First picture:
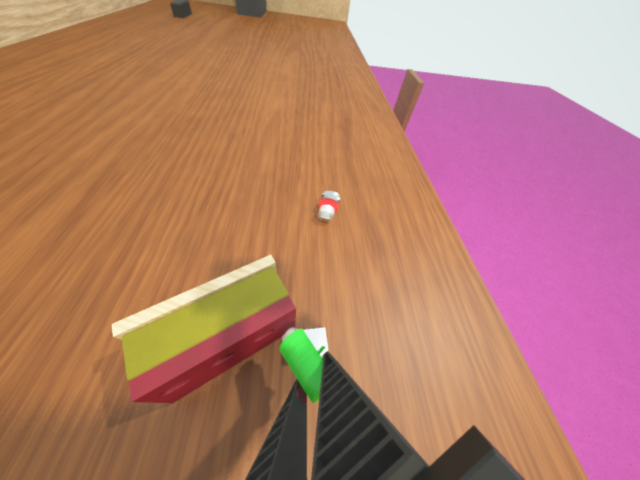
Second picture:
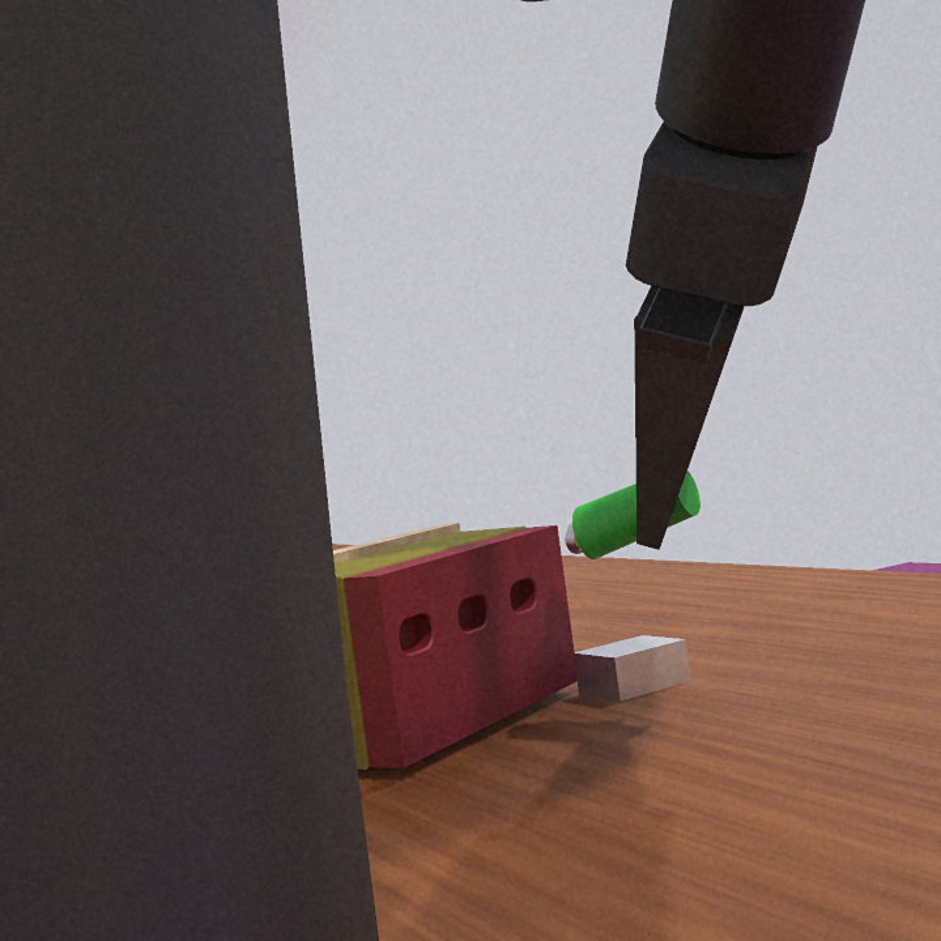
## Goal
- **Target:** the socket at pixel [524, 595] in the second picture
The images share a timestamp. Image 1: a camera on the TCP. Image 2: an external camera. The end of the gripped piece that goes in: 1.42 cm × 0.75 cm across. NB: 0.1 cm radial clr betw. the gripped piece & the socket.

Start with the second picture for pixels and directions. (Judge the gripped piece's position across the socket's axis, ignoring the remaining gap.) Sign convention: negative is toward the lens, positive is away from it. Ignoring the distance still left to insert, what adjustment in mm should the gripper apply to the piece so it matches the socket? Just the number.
-12.5
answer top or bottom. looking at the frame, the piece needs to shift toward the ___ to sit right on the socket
bottom
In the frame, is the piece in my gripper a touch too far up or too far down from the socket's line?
up
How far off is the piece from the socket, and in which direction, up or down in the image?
17.0 mm up
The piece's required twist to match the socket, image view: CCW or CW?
CW
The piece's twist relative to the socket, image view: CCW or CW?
CCW
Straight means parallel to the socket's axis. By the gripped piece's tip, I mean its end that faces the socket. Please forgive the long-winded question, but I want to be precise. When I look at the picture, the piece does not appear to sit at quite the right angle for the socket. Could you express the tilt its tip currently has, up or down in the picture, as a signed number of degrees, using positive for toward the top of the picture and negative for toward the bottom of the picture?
-16°
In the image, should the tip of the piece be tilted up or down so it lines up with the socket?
up
